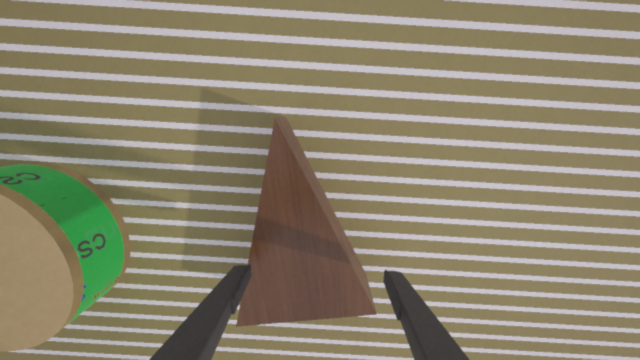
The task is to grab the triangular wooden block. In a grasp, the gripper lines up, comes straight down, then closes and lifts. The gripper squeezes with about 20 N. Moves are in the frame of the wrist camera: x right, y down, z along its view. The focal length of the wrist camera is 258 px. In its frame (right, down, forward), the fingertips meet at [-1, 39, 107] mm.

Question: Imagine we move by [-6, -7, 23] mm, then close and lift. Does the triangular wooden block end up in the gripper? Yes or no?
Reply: Yes
